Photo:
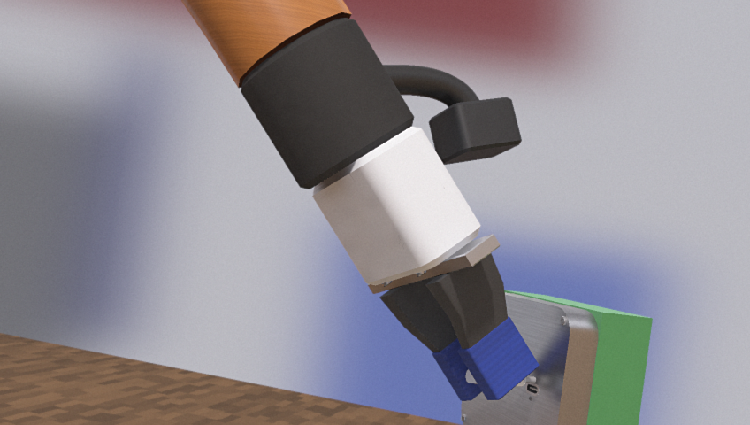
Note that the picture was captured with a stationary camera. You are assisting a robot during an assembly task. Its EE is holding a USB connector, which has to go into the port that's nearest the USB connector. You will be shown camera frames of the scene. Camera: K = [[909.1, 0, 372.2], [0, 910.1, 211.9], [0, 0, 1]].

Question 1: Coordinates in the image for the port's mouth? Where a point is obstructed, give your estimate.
[532, 388]
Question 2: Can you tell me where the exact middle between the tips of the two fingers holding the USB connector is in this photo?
[499, 383]
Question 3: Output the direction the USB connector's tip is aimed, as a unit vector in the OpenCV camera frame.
[0.91, 0.13, 0.39]
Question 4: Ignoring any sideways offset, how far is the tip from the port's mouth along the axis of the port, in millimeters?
1 mm
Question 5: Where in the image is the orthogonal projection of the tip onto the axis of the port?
[529, 388]
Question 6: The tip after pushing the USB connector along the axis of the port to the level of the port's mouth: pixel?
[533, 380]
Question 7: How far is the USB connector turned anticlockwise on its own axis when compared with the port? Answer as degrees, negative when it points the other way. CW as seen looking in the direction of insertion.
13
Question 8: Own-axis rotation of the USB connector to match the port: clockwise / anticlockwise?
clockwise
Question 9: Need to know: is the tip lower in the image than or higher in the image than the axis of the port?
higher
